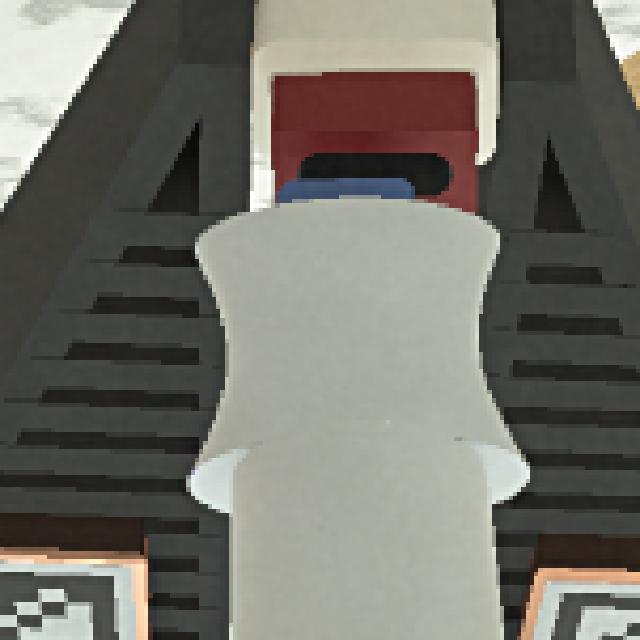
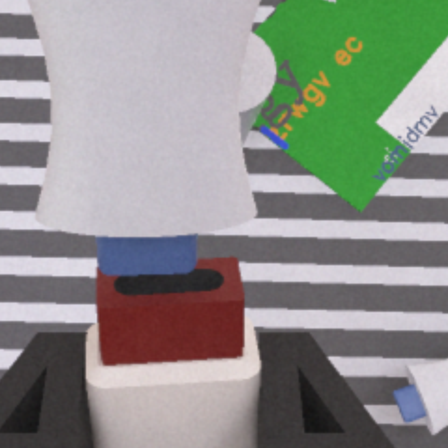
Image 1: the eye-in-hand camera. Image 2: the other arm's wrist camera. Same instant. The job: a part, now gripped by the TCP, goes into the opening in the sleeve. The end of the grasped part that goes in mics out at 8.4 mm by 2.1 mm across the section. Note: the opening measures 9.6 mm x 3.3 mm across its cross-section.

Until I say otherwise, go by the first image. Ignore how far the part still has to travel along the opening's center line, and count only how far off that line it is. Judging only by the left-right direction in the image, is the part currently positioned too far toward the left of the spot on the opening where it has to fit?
Yes
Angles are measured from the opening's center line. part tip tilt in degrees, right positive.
-2
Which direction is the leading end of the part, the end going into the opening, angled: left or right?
left
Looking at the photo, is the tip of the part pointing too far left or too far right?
It's pointing too far left.
